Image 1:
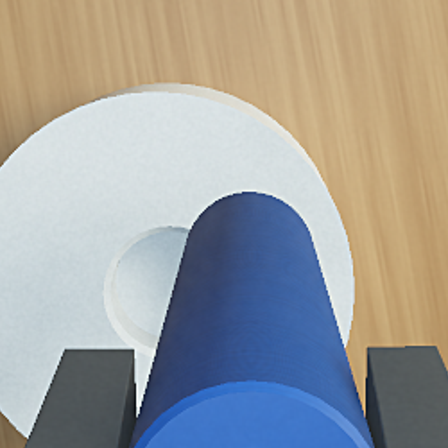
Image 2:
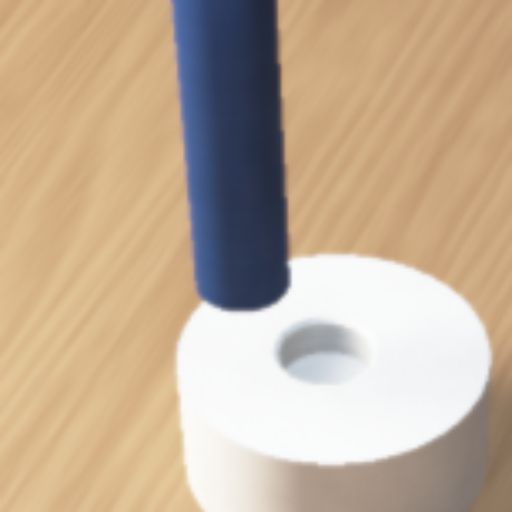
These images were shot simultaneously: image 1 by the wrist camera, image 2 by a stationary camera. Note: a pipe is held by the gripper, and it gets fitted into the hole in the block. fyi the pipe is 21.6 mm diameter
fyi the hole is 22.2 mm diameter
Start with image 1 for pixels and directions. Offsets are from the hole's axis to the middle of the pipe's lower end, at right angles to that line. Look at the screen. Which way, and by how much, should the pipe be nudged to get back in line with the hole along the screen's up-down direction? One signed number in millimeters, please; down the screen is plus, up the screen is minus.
+11 mm
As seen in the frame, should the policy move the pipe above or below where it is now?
Below
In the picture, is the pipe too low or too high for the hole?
It's too high in the picture.
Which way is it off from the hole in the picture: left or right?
Right
